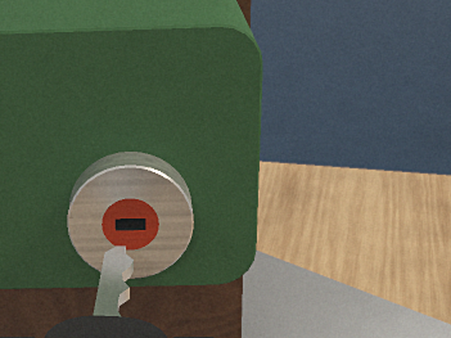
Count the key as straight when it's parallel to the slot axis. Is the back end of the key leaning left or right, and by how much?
Left, 3°
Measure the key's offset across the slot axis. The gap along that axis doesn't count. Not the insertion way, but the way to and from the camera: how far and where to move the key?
1 mm closer to the camera
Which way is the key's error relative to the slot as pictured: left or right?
Left
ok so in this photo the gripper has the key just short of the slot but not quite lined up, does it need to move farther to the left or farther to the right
farther to the right
